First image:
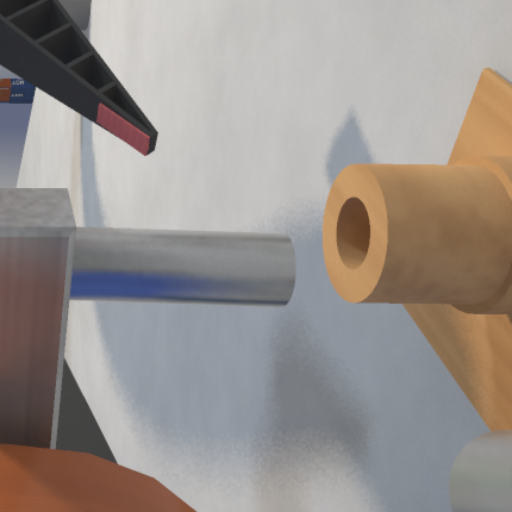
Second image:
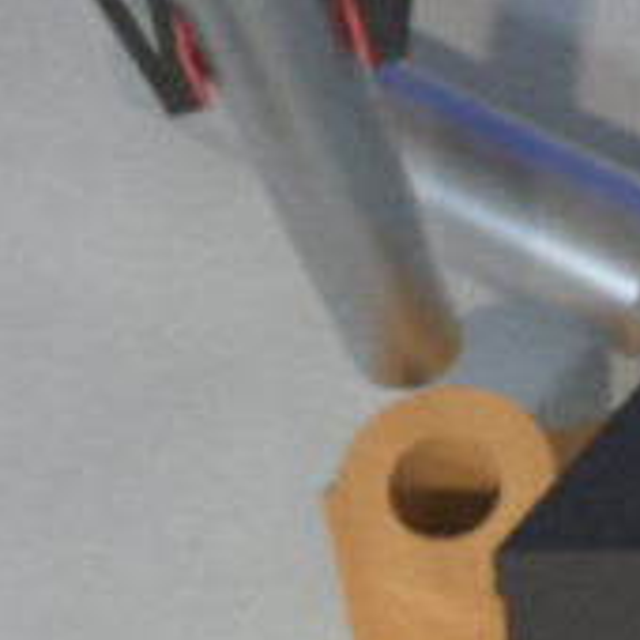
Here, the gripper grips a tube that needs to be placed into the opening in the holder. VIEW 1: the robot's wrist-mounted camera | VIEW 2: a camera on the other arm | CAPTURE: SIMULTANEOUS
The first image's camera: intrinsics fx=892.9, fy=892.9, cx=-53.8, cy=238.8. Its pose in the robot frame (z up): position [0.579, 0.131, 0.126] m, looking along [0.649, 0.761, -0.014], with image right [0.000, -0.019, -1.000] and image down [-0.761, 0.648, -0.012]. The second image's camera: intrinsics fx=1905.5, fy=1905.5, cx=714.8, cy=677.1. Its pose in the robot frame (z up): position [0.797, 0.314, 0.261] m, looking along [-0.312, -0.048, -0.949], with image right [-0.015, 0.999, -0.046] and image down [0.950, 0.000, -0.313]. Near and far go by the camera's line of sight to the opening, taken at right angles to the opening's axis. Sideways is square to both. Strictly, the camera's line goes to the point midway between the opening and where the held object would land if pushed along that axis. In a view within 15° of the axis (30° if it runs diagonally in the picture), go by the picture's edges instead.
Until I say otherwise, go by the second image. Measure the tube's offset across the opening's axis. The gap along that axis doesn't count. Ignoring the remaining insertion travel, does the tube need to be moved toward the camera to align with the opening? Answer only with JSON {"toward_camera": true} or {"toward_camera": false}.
{"toward_camera": true}
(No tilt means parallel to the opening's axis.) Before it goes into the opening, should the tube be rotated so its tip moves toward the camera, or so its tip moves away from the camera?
It should be rotated so its tip moves toward the camera.
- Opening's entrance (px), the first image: [352, 233]
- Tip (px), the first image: [281, 270]
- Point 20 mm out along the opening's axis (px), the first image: [255, 232]
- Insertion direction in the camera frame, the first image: [1.00, 0.01, 0.01]
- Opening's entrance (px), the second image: [445, 486]
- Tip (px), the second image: [404, 336]
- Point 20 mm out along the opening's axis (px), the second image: [414, 417]
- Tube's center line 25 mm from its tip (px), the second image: [358, 230]
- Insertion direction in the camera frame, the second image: [0.05, 0.31, 0.95]
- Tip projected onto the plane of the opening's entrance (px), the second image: [432, 403]
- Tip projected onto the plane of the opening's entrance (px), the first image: [374, 271]
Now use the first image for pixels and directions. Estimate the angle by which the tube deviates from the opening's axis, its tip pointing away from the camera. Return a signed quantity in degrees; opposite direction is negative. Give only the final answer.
-1
